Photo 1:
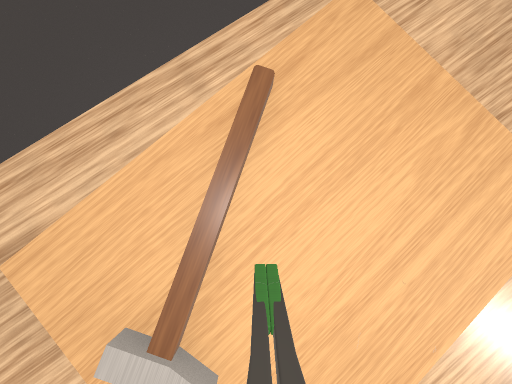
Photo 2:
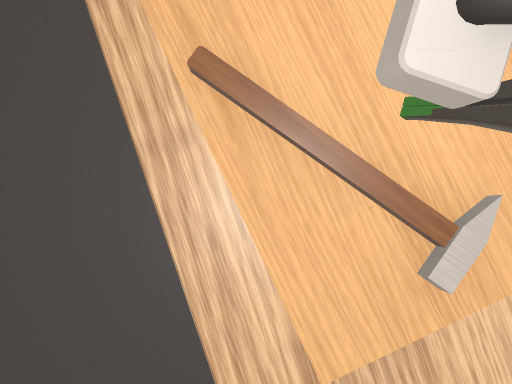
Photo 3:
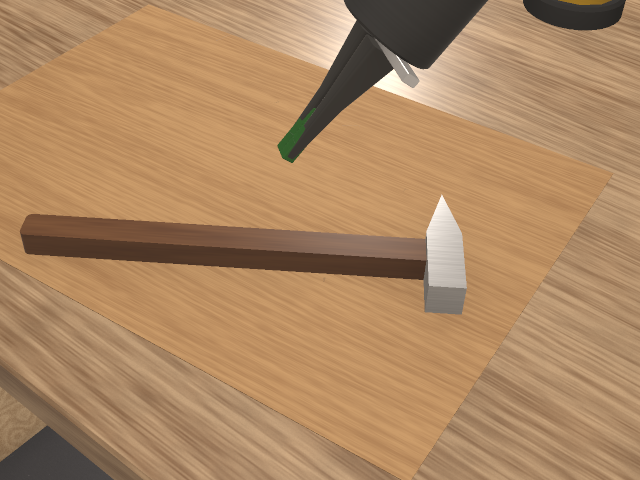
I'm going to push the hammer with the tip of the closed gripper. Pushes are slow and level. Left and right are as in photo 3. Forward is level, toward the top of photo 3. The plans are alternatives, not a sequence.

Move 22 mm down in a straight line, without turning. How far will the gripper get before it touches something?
All the way

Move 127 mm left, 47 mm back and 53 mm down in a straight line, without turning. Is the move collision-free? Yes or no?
No
